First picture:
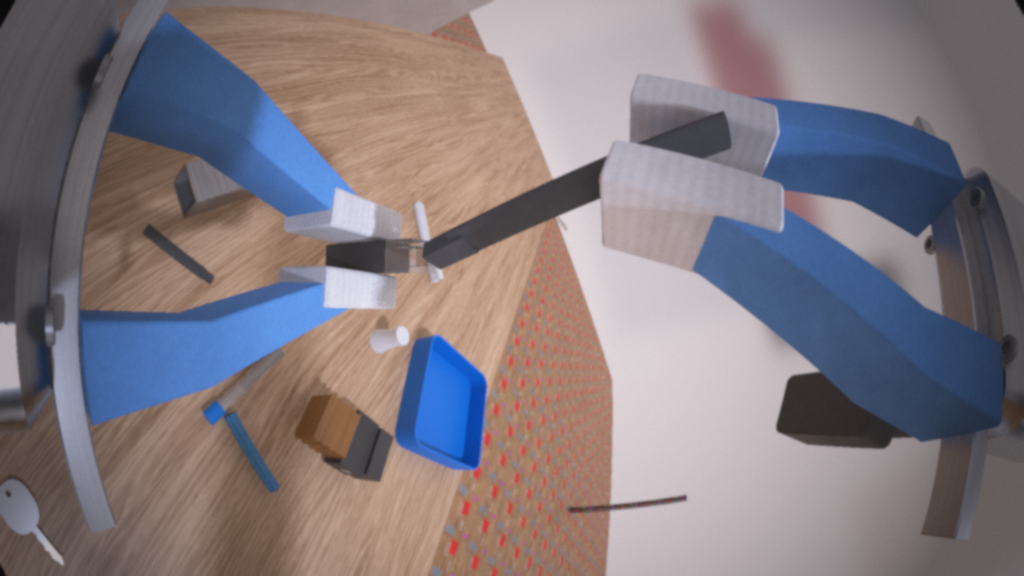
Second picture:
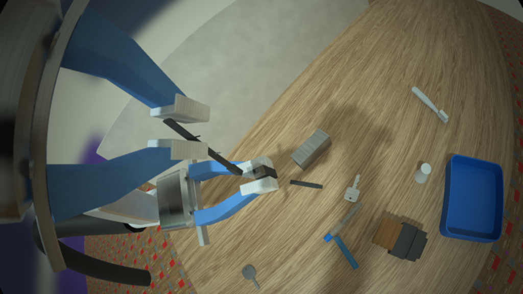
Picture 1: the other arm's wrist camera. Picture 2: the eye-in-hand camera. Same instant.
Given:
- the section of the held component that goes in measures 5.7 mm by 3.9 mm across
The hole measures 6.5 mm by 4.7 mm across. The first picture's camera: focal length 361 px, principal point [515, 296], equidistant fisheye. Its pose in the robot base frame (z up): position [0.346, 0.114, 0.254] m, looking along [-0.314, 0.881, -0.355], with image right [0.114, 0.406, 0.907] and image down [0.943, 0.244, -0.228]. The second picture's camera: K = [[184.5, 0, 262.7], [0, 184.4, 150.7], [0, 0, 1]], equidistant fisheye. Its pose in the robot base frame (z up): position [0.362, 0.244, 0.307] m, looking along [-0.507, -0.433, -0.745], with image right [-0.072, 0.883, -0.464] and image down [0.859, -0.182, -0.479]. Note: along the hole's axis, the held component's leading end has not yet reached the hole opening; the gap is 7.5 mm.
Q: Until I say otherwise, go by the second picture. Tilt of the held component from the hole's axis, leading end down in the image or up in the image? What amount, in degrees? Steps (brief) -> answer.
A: Leading end at [239, 173]
50 mm back along its center line: [183, 133]
If it were straight, that would be at [184, 158]
The difference has a component of 24.7 px up in the image
At about 1.92 px/mm, that's 24.7 / 1.92 = 12.9 mm
Its back end leans asin(12.9 / 50) = 15° that way, so its leading end points down in the image
=> Down, 15°
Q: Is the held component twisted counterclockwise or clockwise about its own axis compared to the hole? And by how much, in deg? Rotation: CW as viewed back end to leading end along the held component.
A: Clockwise, 27°
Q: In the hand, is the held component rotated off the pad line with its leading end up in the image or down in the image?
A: Down
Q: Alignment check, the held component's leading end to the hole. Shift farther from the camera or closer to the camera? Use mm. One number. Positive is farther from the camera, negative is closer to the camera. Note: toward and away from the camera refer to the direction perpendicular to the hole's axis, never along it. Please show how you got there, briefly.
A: The second picture: leading end at [239, 173], hole at [253, 170]
The first picture: leading end at [431, 256], hole at [424, 256]
Let g be the gap along the axis, d the offset away from the second picture's camera, and s the offset downward in the second picture
s ≈ 4.7 mm
In the second picture it looks 8.3 mm out along the axis: 0.51 g + 0.86 d - 0.03 s = 8.3
In the first picture it looks 1.6 mm out along the axis: 0.79 g - 0.47 d - 0.4 s = 1.6
Solving: g = 7.6 mm, d = 5.3 mm
=> -5.3
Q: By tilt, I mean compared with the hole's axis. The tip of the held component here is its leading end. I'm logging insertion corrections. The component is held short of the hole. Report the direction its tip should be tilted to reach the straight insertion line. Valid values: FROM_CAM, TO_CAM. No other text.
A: FROM_CAM
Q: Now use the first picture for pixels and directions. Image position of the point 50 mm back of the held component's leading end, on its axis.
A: [660, 155]
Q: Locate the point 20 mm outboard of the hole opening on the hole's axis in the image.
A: [498, 255]
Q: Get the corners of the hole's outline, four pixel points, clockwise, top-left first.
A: [416, 245], [432, 248], [432, 266], [415, 265]
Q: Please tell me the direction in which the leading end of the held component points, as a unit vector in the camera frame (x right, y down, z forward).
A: [-0.85, 0.31, 0.42]
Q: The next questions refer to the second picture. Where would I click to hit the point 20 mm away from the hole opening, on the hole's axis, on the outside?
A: [237, 165]
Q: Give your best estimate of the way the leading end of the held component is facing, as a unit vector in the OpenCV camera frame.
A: [0.55, 0.51, 0.66]
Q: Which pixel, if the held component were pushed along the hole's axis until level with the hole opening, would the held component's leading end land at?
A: [245, 174]
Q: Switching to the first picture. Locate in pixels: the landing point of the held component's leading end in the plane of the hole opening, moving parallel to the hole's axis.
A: [405, 257]
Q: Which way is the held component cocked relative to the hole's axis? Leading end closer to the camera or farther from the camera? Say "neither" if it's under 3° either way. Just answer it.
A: neither
